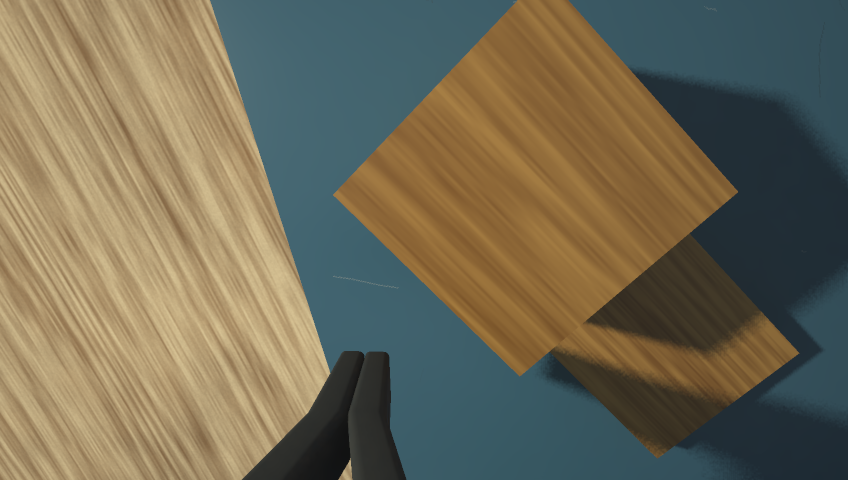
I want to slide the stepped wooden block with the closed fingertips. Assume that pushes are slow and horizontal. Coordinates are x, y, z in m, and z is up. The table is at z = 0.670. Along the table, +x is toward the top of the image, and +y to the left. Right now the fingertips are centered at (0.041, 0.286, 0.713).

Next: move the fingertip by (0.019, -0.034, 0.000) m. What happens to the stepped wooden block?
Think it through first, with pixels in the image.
The push goes from (366, 376) to (517, 301).
In the image, it goes mostly right.
The center of mass is at (544, 217). Projected to the push's height, it's at (563, 232).
The push's line passes below the center of mass.
Pushing right, below the center of mass, turns it counterclockwise.
Answer: It slides, and turns counterclockwise by about 10° (seen from above).
